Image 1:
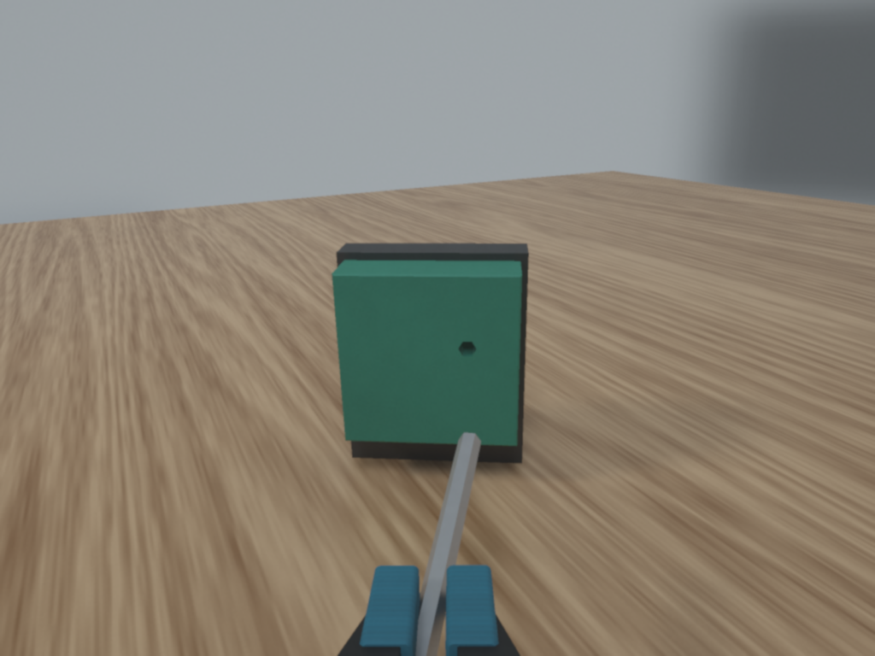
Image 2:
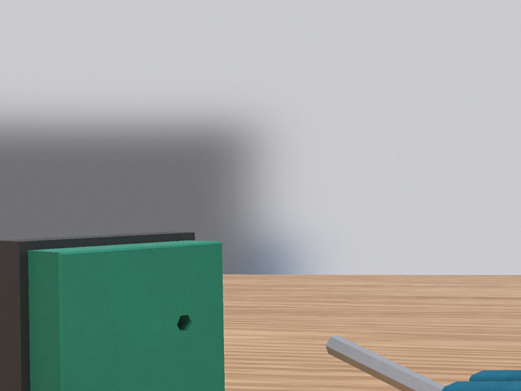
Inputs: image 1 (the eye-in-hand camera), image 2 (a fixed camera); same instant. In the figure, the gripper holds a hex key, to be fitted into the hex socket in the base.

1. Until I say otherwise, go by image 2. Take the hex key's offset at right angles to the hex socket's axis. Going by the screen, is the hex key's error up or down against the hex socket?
The error is up on the screen.

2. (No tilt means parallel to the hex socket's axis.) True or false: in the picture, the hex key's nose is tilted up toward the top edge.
True

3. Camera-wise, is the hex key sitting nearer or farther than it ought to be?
farther

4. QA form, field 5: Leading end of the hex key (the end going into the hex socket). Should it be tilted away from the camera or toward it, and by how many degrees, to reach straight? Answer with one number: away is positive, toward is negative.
-3°
